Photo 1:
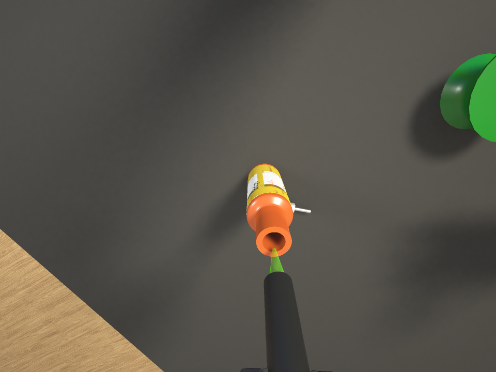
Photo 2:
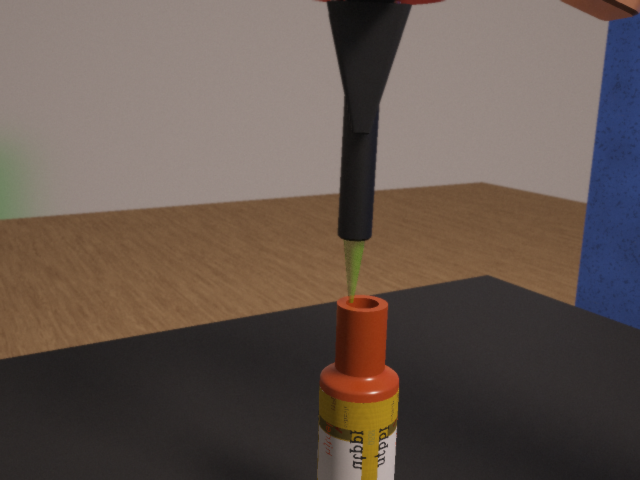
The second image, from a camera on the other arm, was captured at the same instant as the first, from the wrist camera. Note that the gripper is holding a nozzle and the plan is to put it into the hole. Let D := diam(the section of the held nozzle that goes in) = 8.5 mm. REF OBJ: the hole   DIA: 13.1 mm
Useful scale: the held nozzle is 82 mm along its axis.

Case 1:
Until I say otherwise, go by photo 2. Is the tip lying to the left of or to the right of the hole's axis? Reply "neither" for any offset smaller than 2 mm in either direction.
Left

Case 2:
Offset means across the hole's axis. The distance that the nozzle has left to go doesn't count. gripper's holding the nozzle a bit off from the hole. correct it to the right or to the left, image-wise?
to the right

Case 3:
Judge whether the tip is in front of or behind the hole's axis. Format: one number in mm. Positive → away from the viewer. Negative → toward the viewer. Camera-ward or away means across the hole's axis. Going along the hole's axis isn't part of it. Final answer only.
-0.4

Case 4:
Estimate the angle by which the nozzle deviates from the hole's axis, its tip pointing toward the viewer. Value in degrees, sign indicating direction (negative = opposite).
1

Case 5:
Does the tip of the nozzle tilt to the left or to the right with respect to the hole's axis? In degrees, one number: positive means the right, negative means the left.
-1

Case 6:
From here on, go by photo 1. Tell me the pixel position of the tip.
(274, 249)

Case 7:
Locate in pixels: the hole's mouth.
(274, 242)

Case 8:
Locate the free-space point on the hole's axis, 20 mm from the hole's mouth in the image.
(277, 265)

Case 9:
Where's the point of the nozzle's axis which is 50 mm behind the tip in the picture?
(283, 327)

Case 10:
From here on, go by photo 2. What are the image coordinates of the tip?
(350, 302)

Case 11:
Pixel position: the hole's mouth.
(362, 303)

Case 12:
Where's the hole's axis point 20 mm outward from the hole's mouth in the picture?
(364, 254)

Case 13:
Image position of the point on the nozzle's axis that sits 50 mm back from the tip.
(357, 175)

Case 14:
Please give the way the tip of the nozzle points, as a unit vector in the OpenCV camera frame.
[-0.04, 0.98, 0.21]

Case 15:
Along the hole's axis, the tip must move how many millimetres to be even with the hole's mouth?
0.2 mm

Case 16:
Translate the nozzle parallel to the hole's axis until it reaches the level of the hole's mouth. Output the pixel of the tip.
(350, 302)

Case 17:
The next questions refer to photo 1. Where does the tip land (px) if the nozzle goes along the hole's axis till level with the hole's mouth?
(274, 248)
